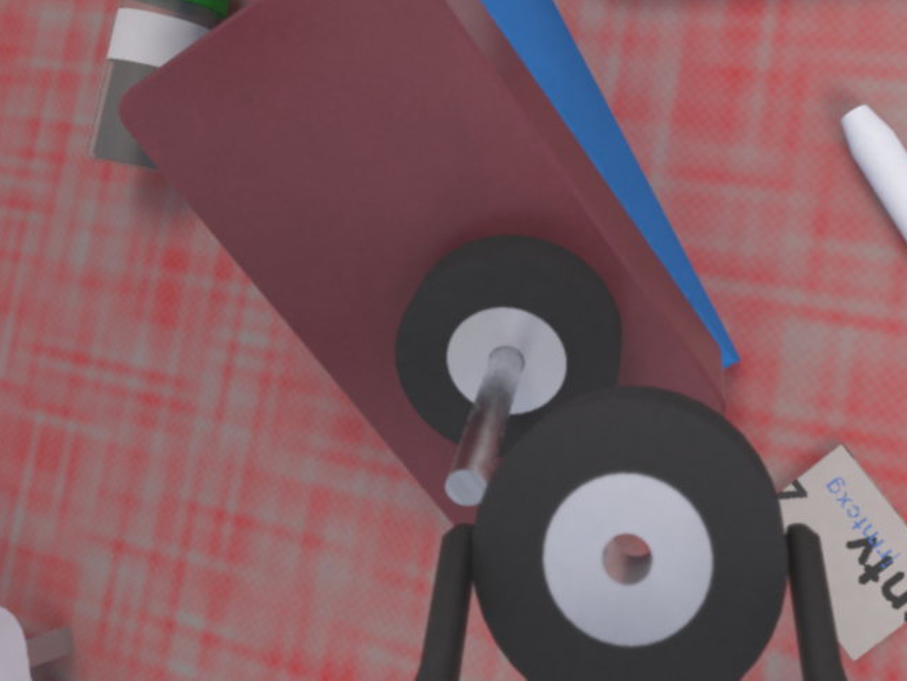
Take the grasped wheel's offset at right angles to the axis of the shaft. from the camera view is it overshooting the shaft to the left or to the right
to the right

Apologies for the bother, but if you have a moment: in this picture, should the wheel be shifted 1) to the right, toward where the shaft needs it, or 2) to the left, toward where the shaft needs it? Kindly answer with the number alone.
2

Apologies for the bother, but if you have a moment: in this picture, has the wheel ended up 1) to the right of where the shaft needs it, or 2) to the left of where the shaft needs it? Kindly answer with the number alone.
1

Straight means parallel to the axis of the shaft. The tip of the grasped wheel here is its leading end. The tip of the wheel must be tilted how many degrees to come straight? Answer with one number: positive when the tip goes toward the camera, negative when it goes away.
+21°

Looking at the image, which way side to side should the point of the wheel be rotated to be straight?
Left

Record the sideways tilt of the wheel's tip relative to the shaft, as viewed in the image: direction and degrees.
Right, 7°

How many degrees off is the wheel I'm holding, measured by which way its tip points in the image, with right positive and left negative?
7°
